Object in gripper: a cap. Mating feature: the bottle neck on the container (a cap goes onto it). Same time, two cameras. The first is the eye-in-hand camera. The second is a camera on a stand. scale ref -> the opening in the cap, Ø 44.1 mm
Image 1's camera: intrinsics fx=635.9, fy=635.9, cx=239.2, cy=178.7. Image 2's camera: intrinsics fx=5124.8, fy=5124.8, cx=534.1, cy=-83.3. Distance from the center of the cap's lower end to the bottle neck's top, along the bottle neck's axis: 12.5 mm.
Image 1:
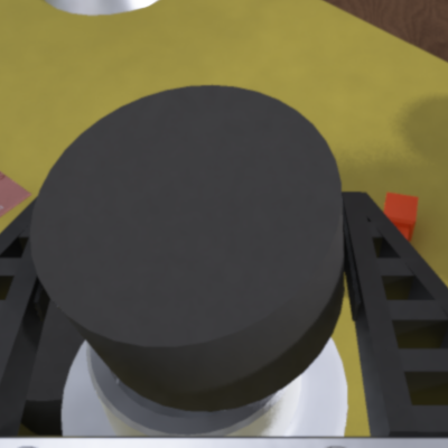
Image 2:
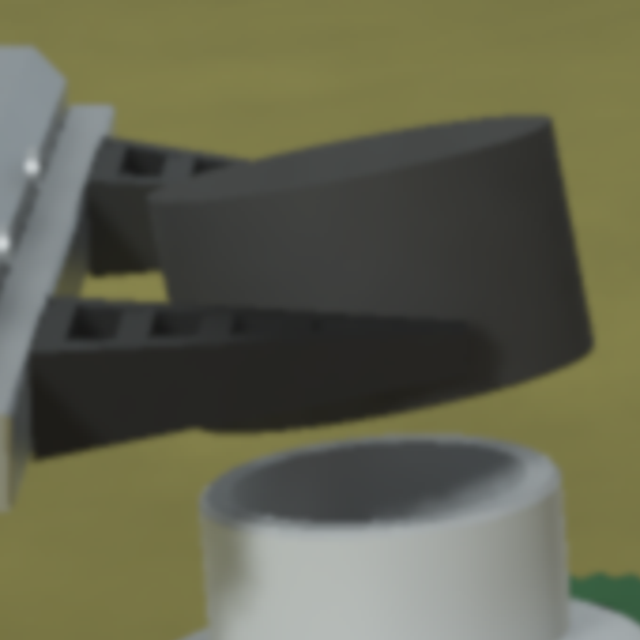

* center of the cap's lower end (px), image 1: (214, 281)
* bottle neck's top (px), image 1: (194, 331)
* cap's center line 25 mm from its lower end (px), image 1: (185, 203)
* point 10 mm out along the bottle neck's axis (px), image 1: (189, 302)
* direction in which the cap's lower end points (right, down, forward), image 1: [0.15, 0.60, 0.79]
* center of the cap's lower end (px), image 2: (393, 385)
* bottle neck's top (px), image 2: (379, 481)
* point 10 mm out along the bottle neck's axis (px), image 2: (372, 397)
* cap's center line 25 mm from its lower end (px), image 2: (352, 172)
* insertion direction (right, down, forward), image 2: [0.07, 0.98, 0.16]
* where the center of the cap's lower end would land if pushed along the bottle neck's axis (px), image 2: (401, 490)
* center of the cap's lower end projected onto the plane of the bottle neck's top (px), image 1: (218, 318)

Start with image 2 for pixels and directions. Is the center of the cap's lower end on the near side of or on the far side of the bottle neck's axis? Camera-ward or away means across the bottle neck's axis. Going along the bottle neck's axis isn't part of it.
near side

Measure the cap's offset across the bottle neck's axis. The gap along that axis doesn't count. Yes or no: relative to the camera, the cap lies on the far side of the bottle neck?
No

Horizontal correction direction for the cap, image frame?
left

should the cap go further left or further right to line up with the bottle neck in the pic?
further left

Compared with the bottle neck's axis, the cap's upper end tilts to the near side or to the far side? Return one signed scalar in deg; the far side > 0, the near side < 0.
6

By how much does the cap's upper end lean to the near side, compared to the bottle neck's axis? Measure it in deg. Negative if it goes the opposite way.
-6

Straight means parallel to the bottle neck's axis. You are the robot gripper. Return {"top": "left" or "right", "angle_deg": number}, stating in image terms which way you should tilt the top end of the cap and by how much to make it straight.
{"top": "right", "angle_deg": 7}

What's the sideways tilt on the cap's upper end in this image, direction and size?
Left, 7°
